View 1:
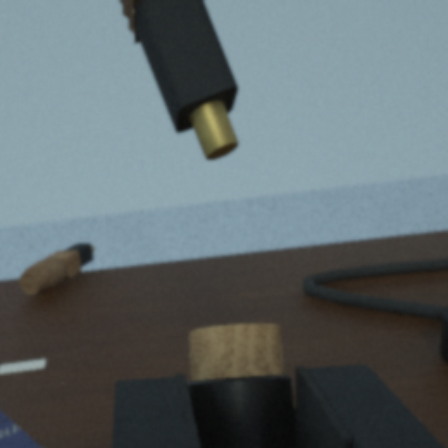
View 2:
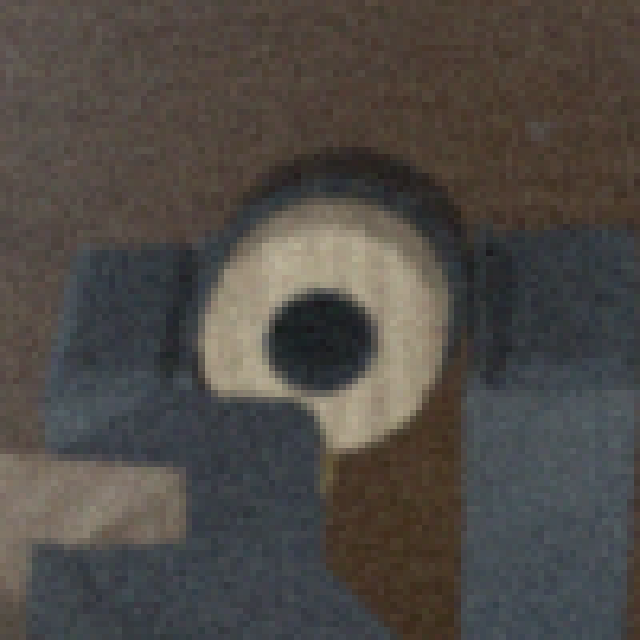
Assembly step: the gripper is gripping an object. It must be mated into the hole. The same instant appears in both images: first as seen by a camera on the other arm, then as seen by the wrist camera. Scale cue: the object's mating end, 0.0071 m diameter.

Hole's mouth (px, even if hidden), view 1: (234, 329)
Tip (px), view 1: (222, 151)
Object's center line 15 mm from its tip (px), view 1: (193, 79)
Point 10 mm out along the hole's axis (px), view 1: (230, 277)
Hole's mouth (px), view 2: (320, 342)
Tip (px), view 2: (283, 456)
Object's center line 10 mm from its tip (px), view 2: (219, 500)
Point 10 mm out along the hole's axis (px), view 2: (310, 377)
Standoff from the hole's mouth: 34.6 mm
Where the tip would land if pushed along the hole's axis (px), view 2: (323, 322)
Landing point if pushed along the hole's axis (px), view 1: (234, 329)
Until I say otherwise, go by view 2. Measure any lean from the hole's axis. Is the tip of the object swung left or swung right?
It's swung right.
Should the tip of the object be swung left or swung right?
It should be swung left.
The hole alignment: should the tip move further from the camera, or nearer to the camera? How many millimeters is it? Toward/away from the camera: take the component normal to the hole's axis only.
1.6 mm further
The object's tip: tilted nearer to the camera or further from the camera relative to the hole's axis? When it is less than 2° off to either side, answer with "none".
Nearer
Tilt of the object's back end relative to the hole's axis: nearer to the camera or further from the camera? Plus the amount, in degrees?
5° further
